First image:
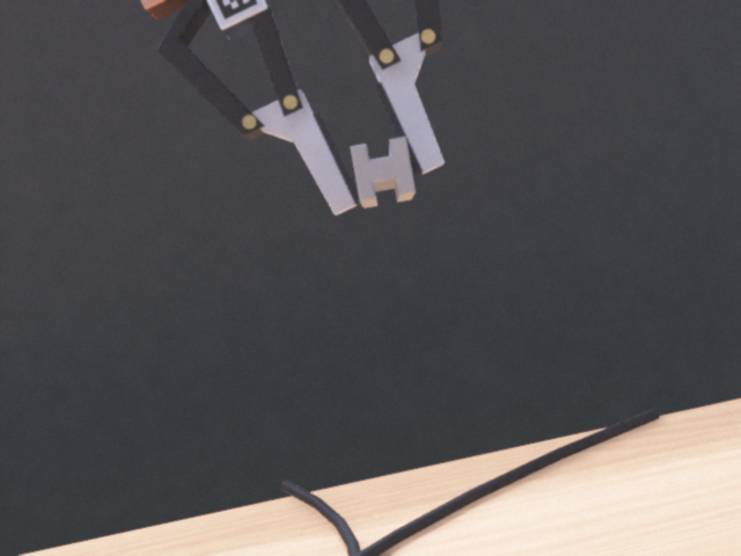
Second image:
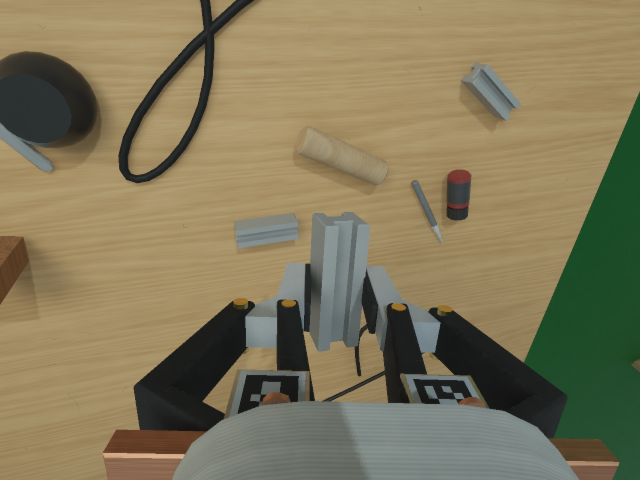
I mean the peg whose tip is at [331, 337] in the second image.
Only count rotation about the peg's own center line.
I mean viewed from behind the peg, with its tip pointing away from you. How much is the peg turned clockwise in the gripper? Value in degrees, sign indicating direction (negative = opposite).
-15
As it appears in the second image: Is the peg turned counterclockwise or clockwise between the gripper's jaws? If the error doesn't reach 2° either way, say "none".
Counterclockwise
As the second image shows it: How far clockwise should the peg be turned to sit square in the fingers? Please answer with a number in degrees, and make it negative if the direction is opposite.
15
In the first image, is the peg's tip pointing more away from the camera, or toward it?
Toward
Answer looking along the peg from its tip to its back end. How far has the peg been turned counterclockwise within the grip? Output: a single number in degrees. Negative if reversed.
-15
